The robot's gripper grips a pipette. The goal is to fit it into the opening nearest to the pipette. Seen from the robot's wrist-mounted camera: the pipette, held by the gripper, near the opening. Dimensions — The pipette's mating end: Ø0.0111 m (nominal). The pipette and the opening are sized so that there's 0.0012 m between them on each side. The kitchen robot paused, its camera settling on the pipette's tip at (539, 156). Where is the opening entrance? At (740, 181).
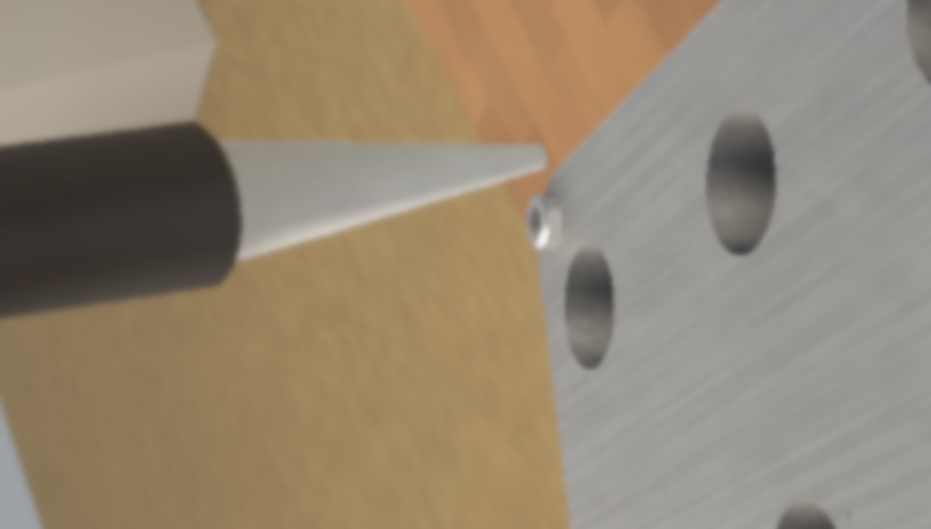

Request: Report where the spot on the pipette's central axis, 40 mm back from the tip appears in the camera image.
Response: (134, 213)
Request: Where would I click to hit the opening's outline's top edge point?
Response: (742, 107)
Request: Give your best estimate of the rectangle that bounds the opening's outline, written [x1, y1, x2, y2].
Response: [706, 107, 776, 256]
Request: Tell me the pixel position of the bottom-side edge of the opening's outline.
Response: (737, 256)
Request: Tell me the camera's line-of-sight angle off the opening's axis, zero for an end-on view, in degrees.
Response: 64°
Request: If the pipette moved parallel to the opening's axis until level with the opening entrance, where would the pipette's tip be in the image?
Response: (728, 166)
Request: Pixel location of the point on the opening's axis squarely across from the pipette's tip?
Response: (548, 171)
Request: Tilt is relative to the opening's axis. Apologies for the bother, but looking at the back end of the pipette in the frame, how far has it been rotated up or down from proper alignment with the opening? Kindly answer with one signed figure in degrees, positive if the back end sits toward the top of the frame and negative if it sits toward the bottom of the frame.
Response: -10°
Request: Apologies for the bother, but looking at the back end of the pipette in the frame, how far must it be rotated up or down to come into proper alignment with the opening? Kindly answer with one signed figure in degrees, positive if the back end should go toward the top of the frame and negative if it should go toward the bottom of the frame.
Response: +10°
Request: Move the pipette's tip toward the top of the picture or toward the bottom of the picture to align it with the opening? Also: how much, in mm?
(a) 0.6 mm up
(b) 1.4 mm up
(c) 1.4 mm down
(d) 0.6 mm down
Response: c
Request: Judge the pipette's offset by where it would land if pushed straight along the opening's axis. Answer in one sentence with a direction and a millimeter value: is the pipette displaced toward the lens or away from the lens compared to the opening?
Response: It is displaced 2.4 mm away from the lens.
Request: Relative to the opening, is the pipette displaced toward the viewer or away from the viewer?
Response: Away from the viewer
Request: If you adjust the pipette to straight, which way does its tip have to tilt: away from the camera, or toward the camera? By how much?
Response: Toward the camera, 12 degrees
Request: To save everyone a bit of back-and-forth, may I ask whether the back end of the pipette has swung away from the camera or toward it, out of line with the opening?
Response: Toward
